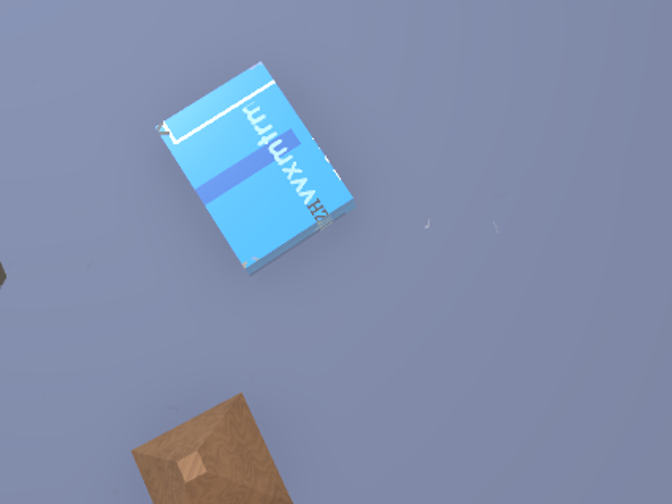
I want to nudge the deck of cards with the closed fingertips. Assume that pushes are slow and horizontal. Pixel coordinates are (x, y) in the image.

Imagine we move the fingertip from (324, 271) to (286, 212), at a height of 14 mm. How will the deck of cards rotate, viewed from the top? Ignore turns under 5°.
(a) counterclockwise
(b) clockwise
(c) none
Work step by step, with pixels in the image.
In the image, it goes mostly up.
The center of mass is at (255, 167).
The push's line passes through the center of mass.
Pushing up, through the center of mass, slides it with almost no turn.
Answer: c
